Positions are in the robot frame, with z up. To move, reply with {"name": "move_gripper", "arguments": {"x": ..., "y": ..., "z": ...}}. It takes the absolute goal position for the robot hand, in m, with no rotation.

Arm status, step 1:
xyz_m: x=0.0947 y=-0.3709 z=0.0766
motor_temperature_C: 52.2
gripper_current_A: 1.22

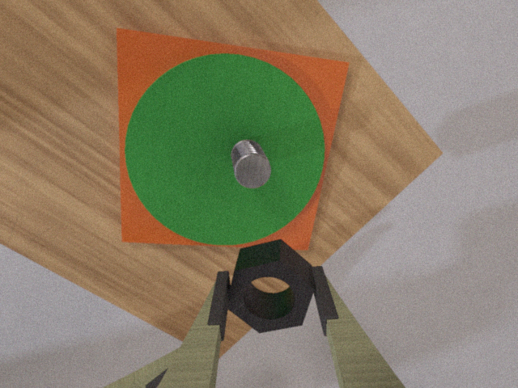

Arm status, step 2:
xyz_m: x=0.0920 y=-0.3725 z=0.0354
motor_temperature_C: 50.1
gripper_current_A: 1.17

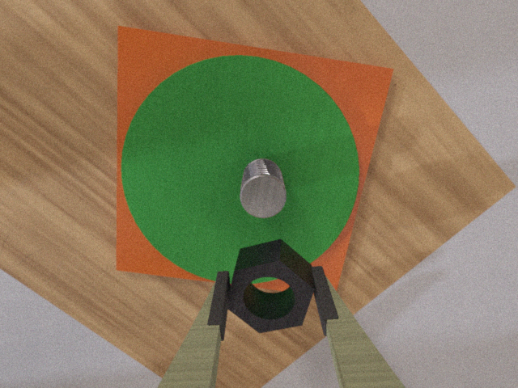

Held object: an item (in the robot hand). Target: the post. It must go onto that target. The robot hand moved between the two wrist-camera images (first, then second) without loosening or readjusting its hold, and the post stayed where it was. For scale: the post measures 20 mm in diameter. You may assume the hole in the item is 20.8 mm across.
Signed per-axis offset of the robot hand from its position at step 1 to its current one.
x=-0.0027 y=-0.0016 z=-0.0412
